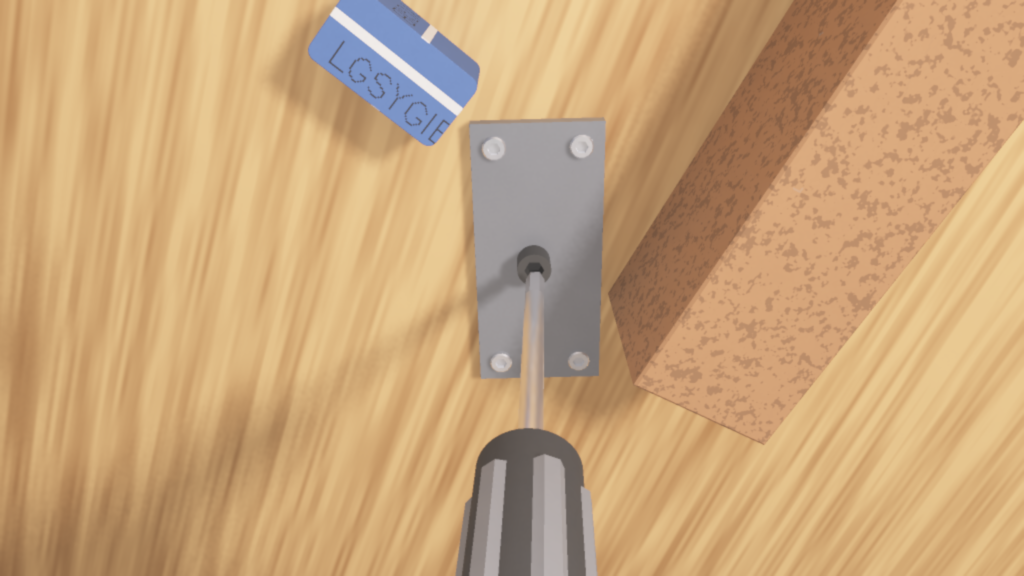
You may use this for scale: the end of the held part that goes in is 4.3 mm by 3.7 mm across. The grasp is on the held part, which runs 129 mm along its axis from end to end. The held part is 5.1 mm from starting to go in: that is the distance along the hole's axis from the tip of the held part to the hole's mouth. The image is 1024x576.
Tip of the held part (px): x=535, y=279
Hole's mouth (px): x=534, y=270
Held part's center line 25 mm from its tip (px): x=533, y=330
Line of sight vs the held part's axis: 25°
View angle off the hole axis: 24°
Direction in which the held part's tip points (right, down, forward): [0.04, -0.43, 0.90]
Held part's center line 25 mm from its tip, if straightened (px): x=539, y=329
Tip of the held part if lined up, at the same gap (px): x=535, y=279
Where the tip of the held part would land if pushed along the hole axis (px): x=534, y=270
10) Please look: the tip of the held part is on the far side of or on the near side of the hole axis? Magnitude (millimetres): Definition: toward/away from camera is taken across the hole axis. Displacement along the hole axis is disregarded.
0.1 mm to the near side
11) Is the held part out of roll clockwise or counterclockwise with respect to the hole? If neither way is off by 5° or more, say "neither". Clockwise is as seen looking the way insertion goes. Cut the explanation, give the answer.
neither
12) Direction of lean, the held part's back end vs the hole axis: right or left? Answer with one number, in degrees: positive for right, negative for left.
-3
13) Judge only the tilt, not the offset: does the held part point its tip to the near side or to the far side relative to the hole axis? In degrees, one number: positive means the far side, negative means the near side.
-1
